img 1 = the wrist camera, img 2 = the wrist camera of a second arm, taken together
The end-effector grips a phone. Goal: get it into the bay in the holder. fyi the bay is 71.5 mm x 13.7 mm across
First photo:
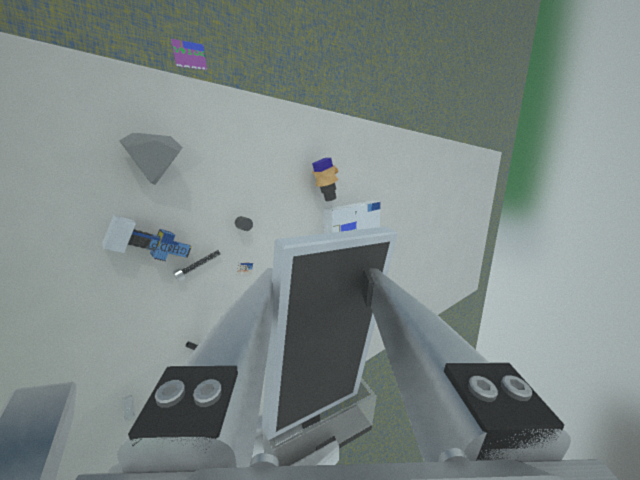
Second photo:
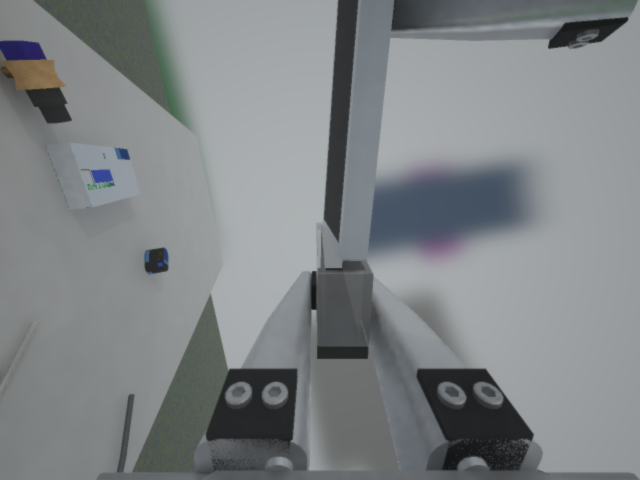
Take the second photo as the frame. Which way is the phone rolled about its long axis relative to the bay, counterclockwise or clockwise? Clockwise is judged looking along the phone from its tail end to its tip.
counterclockwise
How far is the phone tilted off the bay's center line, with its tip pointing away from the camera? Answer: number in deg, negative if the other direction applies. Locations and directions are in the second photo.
-4
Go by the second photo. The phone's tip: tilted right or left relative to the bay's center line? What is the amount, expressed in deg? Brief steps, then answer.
Tip at (338, 239)
50 mm back along its center line: (348, 122)
If it were straight, that would be at (341, 120)
The difference has a component of 6.4 px right
At about 2.46 px/mm, that's 6.4 / 2.46 = 2.6 mm
Its tail end leans asin(2.6 / 50) = 3° that way, so its tip points left
Answer: left, 3°
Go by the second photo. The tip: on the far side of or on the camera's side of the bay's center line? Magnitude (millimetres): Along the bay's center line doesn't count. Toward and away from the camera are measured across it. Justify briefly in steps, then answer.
The second photo: tip at (338, 239), bay at (336, 240)
The first photo: tip at (313, 409), bay at (322, 407)
Let g be the gap along the axis, d the offset away from the second photo's camera, and s the offset to the right in the second photo
s ≈ 0.9 mm
In the second photo it looks 0.5 mm out along the axis: 0.96 g + 0.29 d = 0.5
In the first photo it looks -5.8 mm across the axis (right is positive): 0.89 d + 0.46 s = -5.8
Solving: g = 2.6 mm, d = -7.0 mm
Answer: camera's side, 7.0 mm
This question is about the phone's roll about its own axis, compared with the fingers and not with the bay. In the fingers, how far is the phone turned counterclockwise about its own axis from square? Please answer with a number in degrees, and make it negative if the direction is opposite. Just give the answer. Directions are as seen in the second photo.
29
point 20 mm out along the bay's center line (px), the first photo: (323, 385)
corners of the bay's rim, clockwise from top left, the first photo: (267, 422), (359, 379), (370, 394), (275, 443)
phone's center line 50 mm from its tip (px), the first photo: (323, 351)
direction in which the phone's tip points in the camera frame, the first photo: [-0.12, 0.92, 0.38]
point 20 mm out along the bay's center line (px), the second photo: (337, 199)
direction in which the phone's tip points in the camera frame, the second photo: [-0.06, 0.97, 0.21]
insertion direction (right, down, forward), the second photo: [0.00, 0.96, 0.29]
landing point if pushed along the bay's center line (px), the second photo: (338, 245)
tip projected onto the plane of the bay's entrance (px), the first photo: (313, 412)
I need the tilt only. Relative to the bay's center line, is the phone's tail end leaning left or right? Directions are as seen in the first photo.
right
